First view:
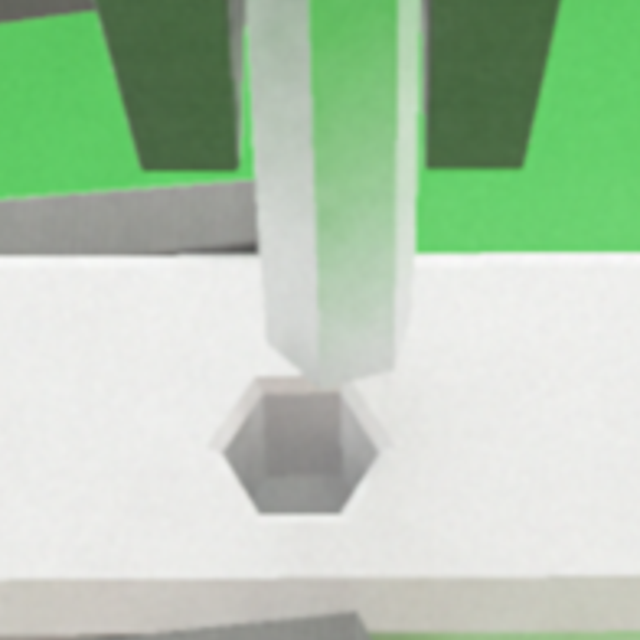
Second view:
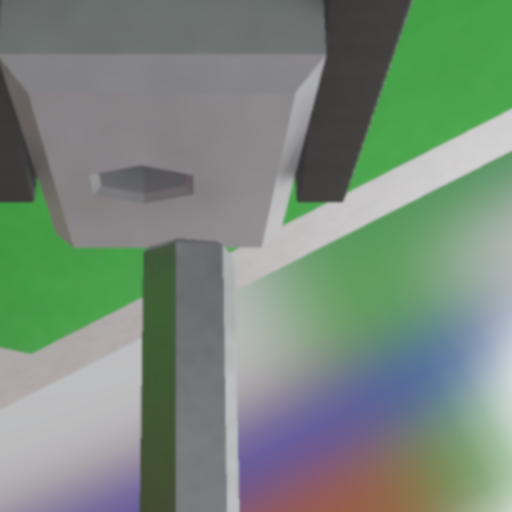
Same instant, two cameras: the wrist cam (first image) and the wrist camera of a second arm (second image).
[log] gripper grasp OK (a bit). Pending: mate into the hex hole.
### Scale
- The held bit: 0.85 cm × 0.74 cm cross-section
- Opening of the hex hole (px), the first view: (300, 446)
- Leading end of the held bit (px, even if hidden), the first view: (339, 329)
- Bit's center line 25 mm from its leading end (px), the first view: (334, 48)
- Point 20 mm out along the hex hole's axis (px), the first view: (291, 243)
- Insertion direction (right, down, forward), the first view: [0.00, 0.67, 0.74]
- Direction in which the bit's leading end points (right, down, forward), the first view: [0.00, 0.67, 0.74]
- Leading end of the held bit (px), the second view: (189, 249)
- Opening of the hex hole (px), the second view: (142, 185)
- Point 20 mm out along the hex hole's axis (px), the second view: (139, 412)
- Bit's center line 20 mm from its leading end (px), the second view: (189, 482)
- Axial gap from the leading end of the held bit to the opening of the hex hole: 5.4 mm
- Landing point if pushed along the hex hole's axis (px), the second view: (188, 193)
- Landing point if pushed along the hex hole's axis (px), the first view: (340, 380)
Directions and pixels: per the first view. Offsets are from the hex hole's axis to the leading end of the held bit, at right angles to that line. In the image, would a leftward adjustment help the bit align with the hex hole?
Yes
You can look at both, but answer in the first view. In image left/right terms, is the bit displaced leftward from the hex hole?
No
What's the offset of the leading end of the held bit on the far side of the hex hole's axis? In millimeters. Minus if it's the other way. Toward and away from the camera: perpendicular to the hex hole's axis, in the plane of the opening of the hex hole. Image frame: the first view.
4.2
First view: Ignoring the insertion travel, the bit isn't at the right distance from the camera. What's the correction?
Bring it closer to the camera.
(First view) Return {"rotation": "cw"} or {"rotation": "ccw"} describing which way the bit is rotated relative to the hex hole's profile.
{"rotation": "ccw"}
